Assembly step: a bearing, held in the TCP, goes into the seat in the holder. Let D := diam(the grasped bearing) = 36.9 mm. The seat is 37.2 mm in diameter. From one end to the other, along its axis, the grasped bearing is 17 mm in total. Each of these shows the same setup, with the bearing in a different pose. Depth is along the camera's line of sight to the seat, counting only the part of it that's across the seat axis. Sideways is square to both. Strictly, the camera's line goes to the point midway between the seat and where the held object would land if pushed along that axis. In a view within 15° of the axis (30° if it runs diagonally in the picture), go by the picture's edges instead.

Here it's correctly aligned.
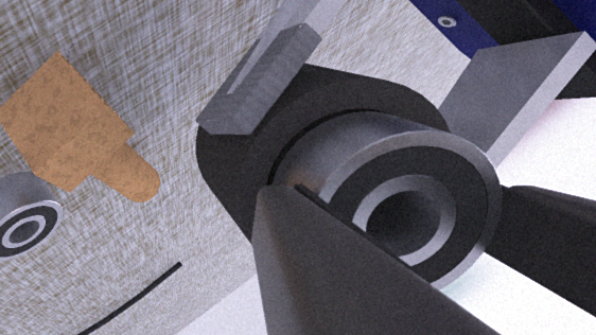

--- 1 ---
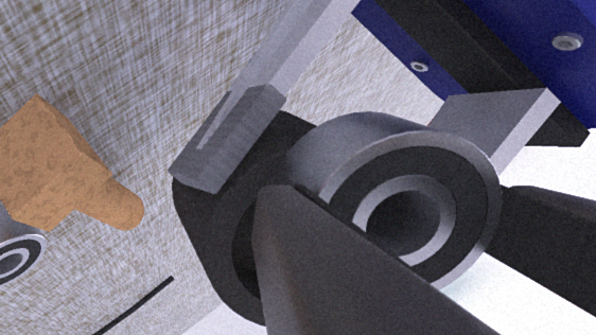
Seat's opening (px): (310, 244)
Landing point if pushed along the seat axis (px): (351, 191)

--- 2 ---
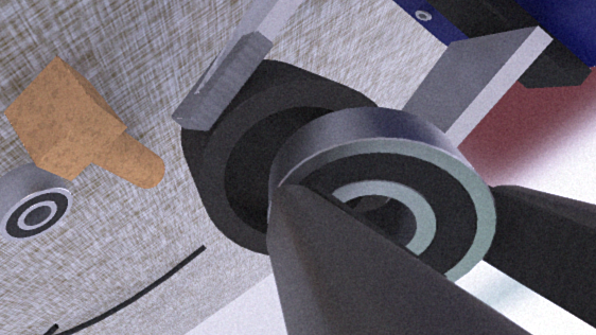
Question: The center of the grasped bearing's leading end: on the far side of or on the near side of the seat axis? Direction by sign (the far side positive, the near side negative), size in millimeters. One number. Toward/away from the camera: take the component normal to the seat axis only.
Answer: 2.4
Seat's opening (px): (296, 175)
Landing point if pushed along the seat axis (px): (327, 160)

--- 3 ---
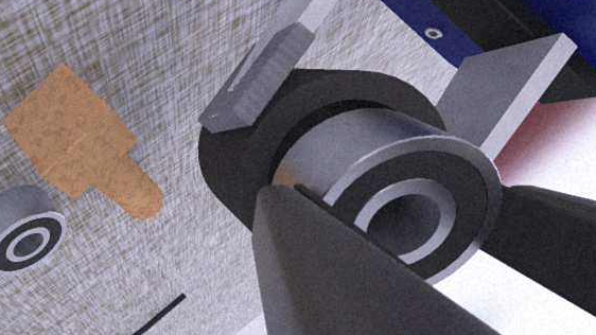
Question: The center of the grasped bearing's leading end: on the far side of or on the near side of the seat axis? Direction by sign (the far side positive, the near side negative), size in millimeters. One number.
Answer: -1.8
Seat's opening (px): (346, 177)
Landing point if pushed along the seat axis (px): (336, 179)

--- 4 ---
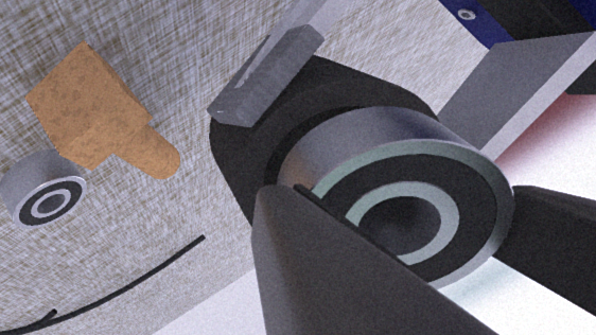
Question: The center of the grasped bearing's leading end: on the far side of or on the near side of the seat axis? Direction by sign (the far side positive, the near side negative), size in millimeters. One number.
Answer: -3.3
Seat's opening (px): (339, 177)
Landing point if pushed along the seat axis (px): (338, 162)

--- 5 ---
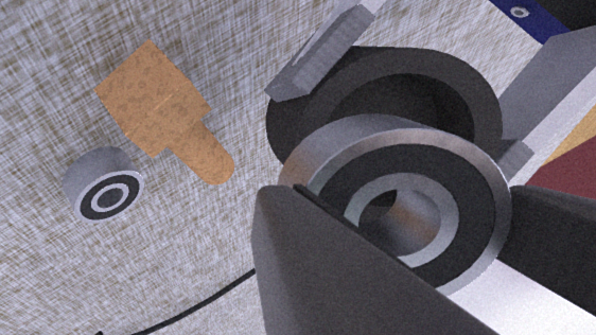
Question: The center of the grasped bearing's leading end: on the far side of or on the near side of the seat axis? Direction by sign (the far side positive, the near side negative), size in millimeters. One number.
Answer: -11.3
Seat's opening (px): (394, 142)
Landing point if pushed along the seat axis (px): (324, 163)

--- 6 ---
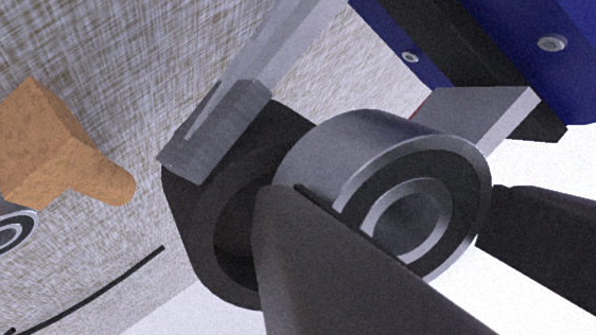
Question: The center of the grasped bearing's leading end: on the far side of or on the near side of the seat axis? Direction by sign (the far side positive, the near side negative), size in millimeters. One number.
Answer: -4.4
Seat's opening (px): (288, 233)
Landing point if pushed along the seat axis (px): (333, 179)

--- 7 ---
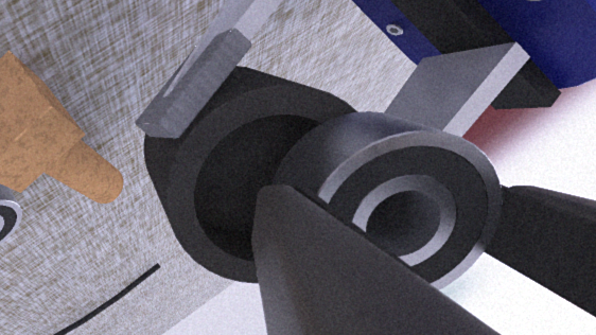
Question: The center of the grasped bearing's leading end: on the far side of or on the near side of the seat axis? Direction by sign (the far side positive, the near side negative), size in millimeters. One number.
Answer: 12.5
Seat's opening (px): (273, 192)
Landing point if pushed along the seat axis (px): (345, 186)
